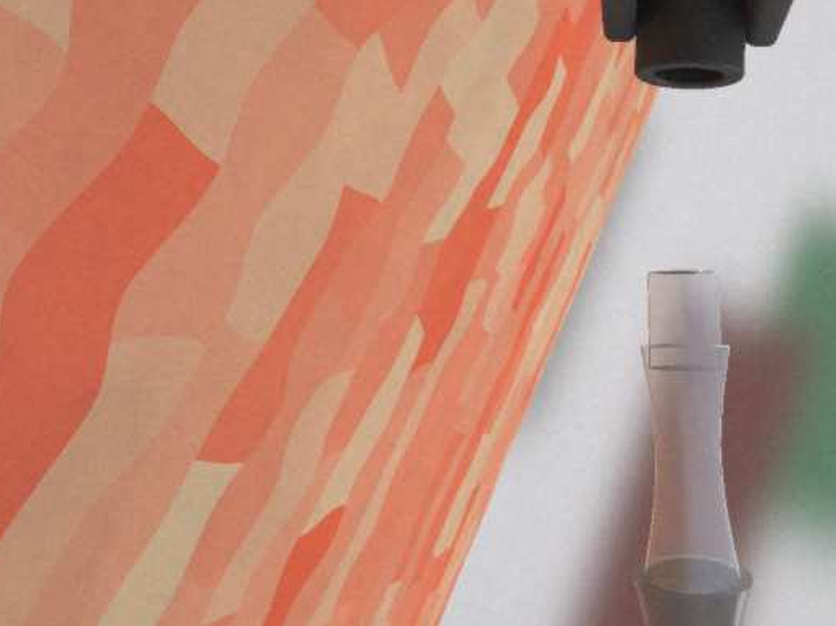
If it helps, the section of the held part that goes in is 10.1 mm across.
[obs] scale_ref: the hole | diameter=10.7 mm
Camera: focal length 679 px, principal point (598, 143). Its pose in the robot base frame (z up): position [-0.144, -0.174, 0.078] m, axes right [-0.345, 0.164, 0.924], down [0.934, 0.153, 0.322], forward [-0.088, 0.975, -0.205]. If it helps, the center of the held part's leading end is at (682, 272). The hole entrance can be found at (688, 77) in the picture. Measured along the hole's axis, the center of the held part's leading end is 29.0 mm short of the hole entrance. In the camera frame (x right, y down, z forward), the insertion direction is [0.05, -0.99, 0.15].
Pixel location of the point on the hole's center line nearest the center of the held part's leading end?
(682, 272)

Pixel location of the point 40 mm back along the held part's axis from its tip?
(692, 583)

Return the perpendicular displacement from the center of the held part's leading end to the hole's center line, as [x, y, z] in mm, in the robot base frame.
[0.0, 0.1, 0.0]

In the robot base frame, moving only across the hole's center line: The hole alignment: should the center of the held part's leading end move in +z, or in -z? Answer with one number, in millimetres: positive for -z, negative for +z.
0

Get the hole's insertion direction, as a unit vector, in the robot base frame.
[-0.95, 0.00, -0.30]

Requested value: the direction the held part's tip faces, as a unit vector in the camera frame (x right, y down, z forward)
[0.00, -0.97, 0.24]

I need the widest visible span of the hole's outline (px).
71 px

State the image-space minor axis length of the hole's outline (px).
17 px

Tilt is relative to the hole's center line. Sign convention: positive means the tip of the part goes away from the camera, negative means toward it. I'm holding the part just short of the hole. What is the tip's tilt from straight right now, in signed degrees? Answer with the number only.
5

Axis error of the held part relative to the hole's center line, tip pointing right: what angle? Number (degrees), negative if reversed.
-4

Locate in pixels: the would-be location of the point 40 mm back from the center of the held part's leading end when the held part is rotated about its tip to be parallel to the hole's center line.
(672, 570)

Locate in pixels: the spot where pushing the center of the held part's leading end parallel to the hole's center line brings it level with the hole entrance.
(688, 77)
